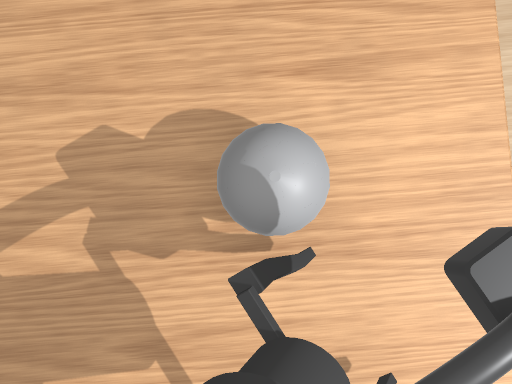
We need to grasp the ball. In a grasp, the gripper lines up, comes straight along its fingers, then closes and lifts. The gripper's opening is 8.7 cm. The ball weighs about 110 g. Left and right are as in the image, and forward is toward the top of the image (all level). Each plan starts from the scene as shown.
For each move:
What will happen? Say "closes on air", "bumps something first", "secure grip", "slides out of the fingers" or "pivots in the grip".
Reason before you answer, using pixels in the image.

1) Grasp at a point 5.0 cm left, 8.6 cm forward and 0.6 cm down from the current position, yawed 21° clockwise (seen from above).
Open fingertips: (256, 116) and (282, 247)
Their height above the table: 2.0 cm
Way in: clear.
The fingers overlap it by 4.7 cm from their tips.
Width at the pads: 6.8 cm
Once gripped, the pads press on it about 10° from head-on.
Weight: about 110 g
Center of mass: (273, 179)
The pads can hold that.
Answer: secure grip

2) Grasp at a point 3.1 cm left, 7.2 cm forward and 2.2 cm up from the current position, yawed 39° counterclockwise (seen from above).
Open fingertips: (232, 180) and (369, 225)
Their height above the table: 4.8 cm
Way in: a finger hits the ball at (229, 185).
Answer: bumps something first

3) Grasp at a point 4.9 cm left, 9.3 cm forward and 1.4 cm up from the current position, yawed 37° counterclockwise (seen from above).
Open fingertips: (205, 143) and (337, 193)
Their height above the table: 4.0 cm
Way in: clear.
The fingers overlap it by 3.4 cm from their tips.
Width at the pads: 6.9 cm
Once gripped, the pads press on it about 10° from head-on.
Weight: about 110 g
Center of mass: (273, 179)
The pads can hold that.
Answer: secure grip

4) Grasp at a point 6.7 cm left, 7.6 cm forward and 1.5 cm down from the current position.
Open fingertips: (208, 142) and (278, 252)
Their height above the table: 1.0 cm
Way in: clear.
The fingers overlap it by 3.2 cm from their tips.
They meet a corner or a slope.
That's too steep for friction to hold.
Answer: slides out of the fingers
